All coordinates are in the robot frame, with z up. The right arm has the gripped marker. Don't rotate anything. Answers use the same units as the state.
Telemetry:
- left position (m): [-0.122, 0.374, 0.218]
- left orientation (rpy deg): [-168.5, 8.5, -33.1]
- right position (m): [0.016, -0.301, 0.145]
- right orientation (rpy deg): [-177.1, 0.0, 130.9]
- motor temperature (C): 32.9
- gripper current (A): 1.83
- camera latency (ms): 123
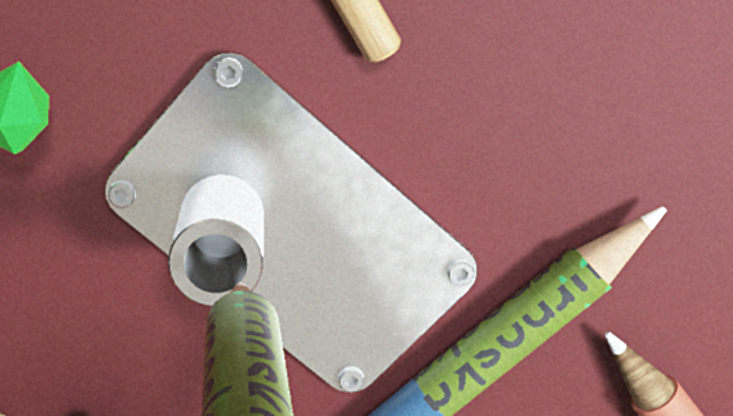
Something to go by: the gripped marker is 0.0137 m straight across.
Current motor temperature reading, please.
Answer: 32.9 C
